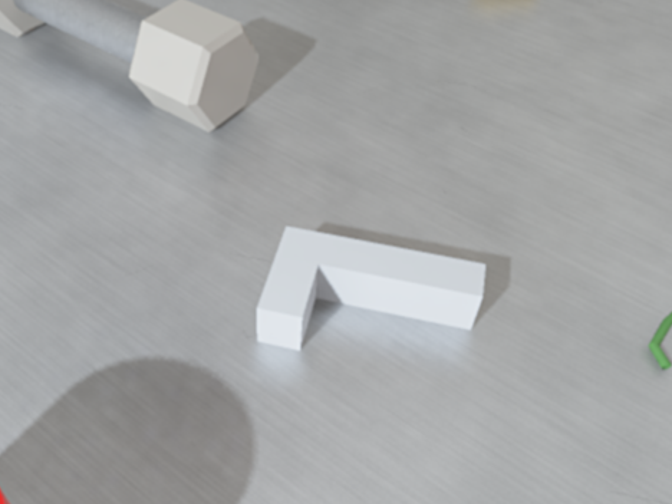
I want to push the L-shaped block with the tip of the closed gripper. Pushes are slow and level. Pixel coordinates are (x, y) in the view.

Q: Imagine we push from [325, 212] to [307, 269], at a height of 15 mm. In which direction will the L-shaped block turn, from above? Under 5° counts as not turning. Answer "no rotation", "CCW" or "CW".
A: CCW
